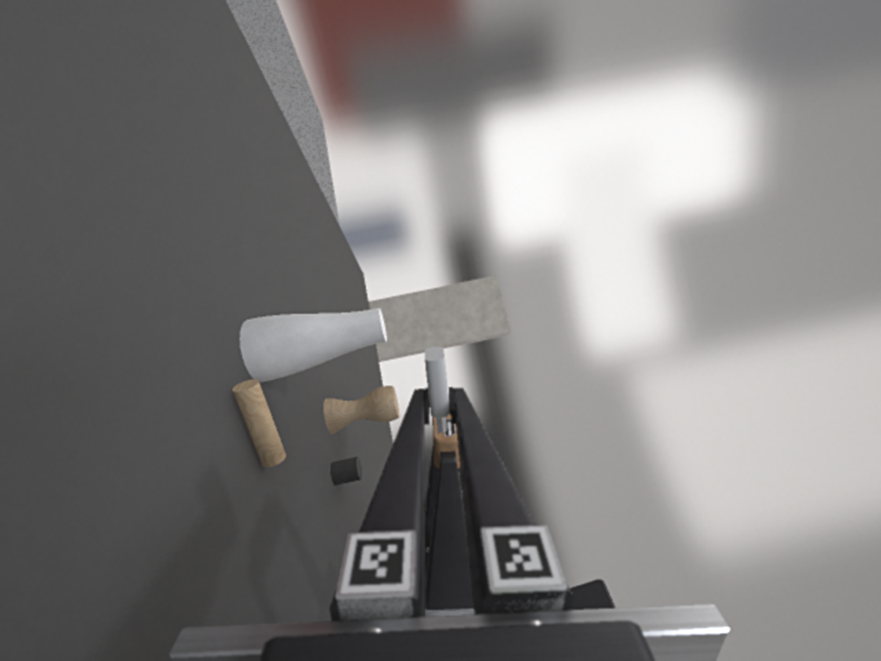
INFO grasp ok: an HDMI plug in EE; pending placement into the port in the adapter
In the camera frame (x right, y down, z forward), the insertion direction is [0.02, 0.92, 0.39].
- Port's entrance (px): [449, 427]
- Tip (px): [442, 425]
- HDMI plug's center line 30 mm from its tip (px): [435, 367]
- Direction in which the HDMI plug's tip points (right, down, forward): [0.09, 0.95, 0.29]
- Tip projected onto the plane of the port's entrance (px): [442, 448]
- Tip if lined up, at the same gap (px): [449, 405]
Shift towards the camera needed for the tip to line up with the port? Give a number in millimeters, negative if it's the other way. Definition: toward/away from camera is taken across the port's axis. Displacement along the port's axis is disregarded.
-17
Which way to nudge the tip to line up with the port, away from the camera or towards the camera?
Away
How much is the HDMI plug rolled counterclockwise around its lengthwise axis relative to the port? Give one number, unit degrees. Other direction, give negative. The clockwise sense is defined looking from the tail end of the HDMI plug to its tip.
0
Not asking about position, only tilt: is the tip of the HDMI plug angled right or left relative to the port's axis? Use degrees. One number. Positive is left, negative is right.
-4
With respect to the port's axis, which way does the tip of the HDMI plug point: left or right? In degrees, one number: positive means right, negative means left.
4
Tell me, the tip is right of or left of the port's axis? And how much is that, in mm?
Left, 4 mm
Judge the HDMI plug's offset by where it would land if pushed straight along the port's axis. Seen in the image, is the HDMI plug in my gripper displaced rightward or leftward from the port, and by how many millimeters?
Leftward, 4 mm
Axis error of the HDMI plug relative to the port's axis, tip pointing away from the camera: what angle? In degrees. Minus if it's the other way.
-6
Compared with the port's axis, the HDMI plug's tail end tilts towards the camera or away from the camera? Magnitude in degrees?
Away, 6°
